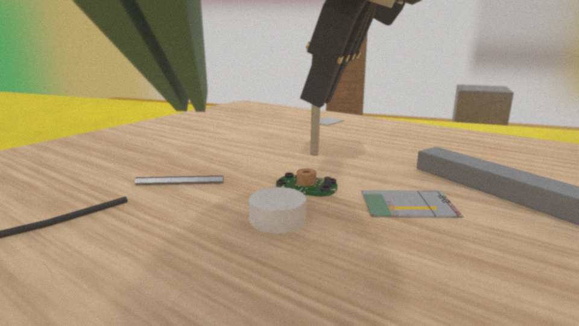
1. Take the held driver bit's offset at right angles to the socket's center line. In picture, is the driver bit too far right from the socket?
Yes

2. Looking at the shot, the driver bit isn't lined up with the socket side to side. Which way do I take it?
Left

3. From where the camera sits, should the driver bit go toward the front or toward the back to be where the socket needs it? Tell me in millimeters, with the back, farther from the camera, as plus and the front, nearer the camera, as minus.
-3.9 mm

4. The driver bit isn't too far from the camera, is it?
Yes, it is.
